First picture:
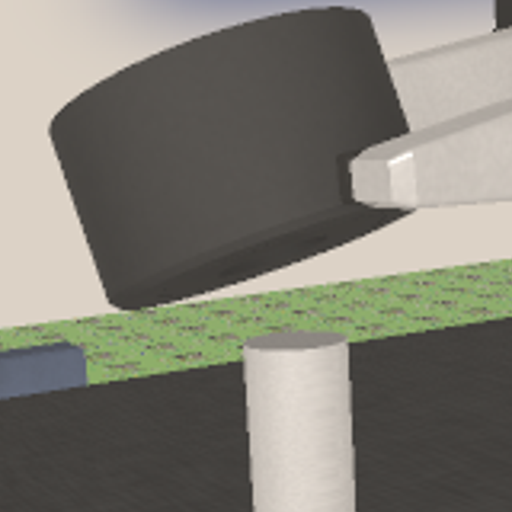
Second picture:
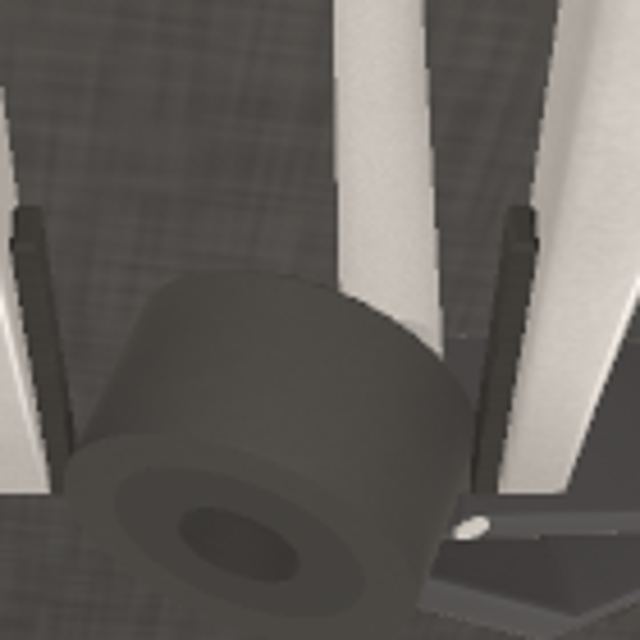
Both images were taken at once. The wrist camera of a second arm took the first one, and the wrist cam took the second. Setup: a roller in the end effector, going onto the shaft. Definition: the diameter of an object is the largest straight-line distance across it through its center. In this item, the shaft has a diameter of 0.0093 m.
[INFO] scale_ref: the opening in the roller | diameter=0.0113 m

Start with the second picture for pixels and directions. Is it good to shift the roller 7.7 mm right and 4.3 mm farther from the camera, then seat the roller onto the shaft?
Not yet. Swing the roller's tail end 20° right and 5° closer to the camera, pivoting on its leading end. Then make that move, and slide it straight on.

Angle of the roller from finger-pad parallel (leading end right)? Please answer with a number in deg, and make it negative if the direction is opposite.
20
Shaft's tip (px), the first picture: (295, 340)
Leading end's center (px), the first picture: (273, 256)
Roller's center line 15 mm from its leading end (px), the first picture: (220, 107)
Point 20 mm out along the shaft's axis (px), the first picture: (282, 112)
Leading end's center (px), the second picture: (307, 381)
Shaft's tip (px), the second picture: (391, 352)
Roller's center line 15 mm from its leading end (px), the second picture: (249, 519)
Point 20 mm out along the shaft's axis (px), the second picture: (398, 530)
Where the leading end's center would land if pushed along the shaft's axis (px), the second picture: (306, 324)
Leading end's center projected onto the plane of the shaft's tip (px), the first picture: (277, 324)
